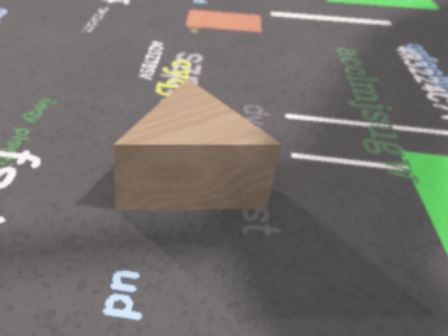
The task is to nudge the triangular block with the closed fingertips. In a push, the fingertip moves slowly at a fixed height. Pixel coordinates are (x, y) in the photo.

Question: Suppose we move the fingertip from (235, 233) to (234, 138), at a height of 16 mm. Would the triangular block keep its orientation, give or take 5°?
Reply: No

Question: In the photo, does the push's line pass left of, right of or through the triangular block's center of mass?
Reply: Right of it

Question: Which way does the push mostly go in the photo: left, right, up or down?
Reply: up
